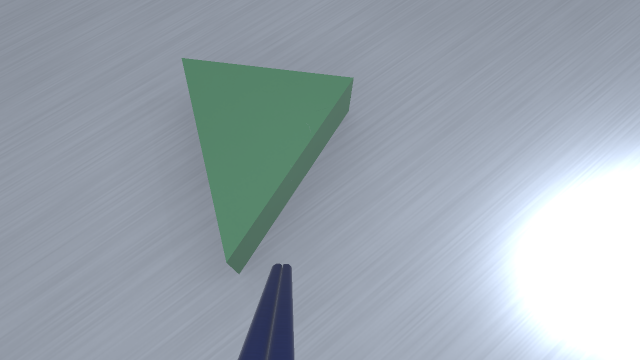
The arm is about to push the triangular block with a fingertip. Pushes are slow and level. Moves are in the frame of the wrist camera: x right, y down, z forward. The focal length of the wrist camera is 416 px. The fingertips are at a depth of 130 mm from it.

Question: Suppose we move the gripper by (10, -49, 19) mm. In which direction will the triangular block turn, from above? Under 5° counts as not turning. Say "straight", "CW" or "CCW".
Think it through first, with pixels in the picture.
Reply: The push goes from (282, 270) to (316, 121).
In the picture, it goes mostly up.
The center of mass is at (259, 140). Projected to the push's height, it's at (257, 135).
The push's line passes right of the center of mass.
Pushing up, right of the center of mass, turns it counterclockwise.
Answer: CCW
